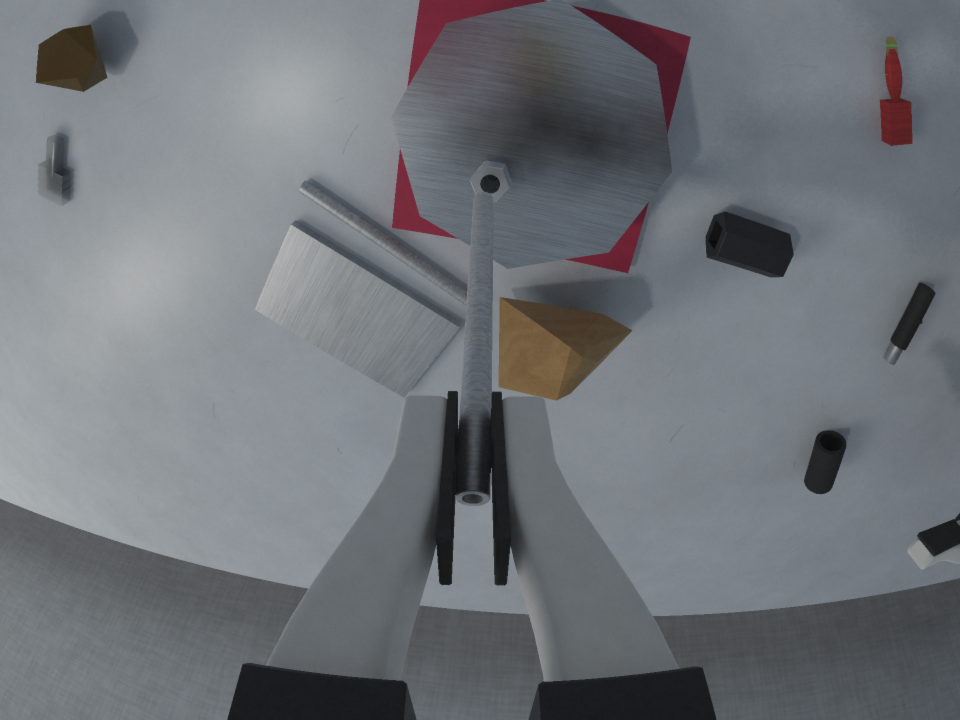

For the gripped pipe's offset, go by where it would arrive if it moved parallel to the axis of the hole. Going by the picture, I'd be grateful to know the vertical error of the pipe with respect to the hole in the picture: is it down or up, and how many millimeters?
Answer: Down, 1.1 mm
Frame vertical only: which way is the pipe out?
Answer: Toward the bottom
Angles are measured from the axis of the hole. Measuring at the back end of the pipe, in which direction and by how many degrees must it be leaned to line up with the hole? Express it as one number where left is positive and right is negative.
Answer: +5°
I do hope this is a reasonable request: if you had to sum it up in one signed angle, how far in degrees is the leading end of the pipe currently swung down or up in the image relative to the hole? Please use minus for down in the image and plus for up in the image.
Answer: +15°
